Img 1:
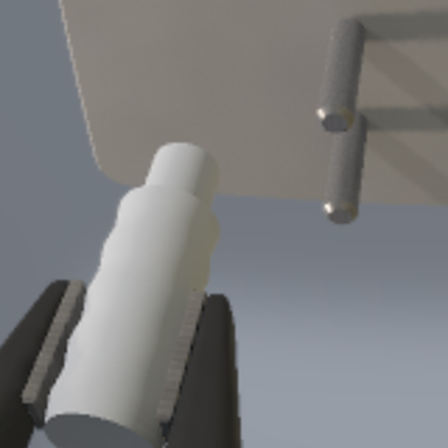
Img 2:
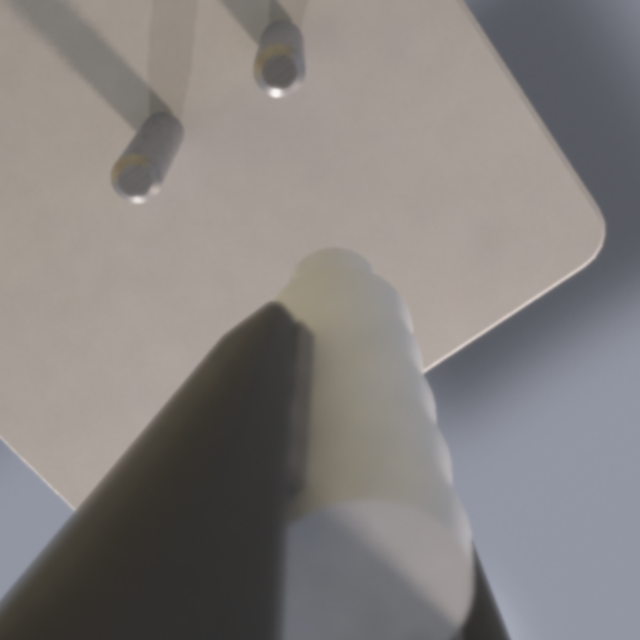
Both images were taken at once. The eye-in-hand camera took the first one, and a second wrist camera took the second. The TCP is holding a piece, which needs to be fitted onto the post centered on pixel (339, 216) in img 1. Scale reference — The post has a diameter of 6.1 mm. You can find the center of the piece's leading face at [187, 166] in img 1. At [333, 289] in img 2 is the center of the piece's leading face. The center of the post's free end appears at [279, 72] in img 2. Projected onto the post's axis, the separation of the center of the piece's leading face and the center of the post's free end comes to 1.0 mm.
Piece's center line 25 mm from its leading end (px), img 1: [152, 276]
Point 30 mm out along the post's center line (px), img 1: [321, 354]
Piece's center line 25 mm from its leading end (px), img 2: [343, 384]
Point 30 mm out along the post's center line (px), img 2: [273, 129]
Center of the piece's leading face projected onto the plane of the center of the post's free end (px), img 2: [333, 286]
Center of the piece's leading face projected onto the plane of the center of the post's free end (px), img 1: [188, 162]
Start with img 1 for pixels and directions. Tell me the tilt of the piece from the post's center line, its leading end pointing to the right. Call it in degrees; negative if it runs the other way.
0
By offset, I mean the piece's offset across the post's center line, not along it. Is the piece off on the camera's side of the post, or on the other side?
the camera's side
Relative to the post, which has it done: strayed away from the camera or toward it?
toward
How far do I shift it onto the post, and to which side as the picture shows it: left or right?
27.3 mm to the right
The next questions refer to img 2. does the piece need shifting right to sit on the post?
no
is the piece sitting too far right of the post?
yes
